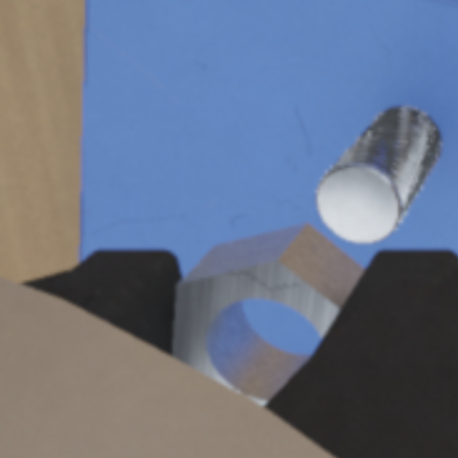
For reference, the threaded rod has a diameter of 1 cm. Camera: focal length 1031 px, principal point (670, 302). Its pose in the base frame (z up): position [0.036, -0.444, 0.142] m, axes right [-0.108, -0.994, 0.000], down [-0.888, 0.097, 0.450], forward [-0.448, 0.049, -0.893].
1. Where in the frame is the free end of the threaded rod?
(358, 205)

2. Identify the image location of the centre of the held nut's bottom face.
(297, 307)

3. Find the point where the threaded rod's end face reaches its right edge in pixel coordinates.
(400, 205)

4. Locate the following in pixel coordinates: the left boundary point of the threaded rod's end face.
(316, 205)

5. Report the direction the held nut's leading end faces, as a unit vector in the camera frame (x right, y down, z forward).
[0.00, -0.46, 0.89]

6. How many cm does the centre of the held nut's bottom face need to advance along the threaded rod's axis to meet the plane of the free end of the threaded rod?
2.2 cm

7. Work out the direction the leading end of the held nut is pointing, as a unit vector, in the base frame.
[0.01, 0.00, -1.00]

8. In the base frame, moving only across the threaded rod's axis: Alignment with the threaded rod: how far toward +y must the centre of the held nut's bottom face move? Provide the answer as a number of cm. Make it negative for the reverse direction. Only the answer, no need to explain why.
0.0

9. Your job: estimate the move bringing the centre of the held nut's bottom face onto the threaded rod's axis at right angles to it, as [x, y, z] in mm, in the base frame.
[1.6, -0.2, 0.0]

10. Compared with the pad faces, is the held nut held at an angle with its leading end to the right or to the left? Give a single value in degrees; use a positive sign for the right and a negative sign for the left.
0.0

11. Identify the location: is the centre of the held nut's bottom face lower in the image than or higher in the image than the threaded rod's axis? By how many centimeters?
Lower, 0.2 cm

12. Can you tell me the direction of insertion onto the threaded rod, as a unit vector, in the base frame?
[0.00, 0.00, -1.00]
